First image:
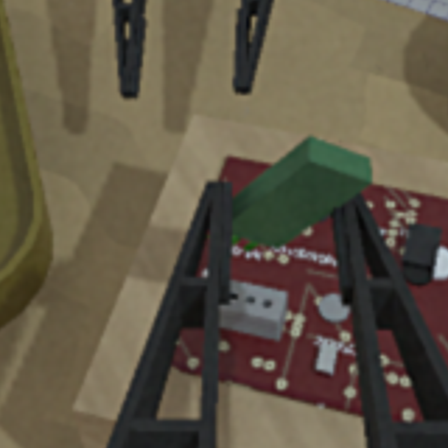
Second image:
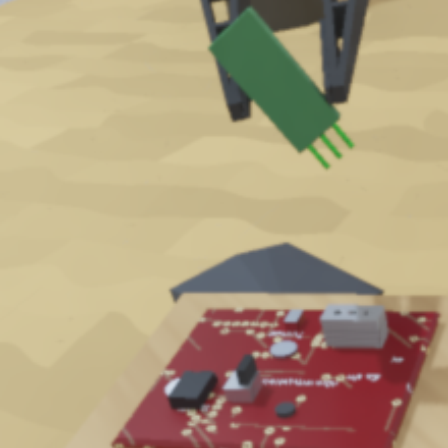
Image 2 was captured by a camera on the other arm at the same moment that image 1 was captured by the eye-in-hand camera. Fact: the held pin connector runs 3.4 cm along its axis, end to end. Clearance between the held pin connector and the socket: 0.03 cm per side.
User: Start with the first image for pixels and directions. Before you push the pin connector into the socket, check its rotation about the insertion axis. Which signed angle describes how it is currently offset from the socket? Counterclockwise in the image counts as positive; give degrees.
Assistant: +15°
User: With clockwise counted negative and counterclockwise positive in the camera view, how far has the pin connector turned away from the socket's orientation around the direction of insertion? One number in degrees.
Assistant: +15°
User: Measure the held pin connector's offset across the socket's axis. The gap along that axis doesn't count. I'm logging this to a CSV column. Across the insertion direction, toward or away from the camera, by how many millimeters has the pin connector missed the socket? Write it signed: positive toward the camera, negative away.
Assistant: 9.4
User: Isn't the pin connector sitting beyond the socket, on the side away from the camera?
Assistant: No
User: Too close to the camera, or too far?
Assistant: Too close.
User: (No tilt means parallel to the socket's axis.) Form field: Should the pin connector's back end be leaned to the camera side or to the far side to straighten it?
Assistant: The back end should be leaned 12° to the far side.
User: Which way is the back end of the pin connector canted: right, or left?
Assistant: It's canted right.
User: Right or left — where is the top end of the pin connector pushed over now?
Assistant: It is pushed over to the right.
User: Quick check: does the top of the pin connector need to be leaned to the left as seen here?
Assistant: Yes.
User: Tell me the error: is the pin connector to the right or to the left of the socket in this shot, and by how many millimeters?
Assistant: To the left, 3.1 millimeters
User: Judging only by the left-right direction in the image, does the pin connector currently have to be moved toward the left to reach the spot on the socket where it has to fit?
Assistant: No
